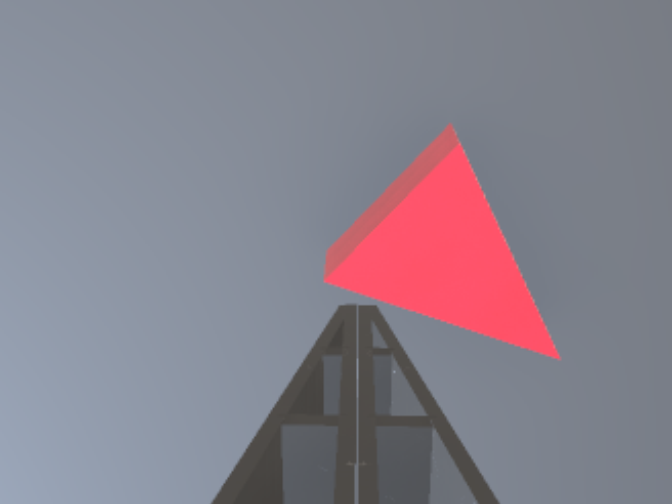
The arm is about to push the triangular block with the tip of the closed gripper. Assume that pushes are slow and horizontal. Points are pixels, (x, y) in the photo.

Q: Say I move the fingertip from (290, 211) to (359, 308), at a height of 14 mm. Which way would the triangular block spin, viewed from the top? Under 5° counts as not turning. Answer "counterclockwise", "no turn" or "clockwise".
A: counterclockwise
